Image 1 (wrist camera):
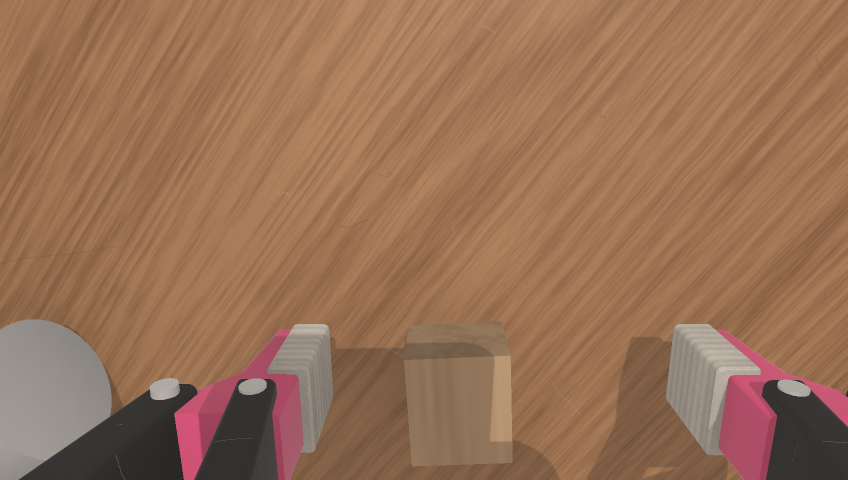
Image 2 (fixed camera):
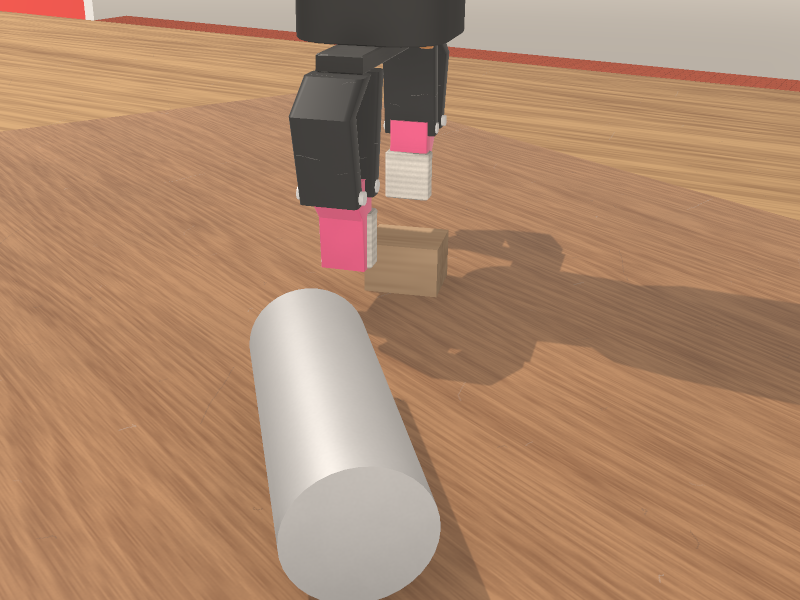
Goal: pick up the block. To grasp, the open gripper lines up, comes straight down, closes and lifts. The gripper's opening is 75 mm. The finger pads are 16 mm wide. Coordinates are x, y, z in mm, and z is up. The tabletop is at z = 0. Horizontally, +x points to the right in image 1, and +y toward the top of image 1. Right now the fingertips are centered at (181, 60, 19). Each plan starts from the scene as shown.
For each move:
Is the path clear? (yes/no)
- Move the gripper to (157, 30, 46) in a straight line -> yes
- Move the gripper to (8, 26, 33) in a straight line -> no
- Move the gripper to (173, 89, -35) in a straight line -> no
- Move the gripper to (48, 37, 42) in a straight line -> no
